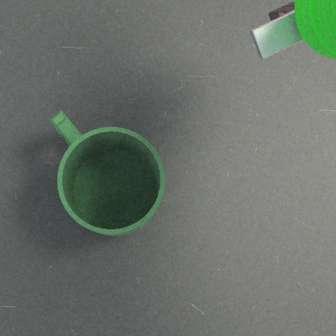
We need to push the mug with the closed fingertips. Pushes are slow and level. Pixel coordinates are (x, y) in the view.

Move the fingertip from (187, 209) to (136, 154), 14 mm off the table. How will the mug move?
It slides, and turns counterclockwise by about 30° (seen from above).
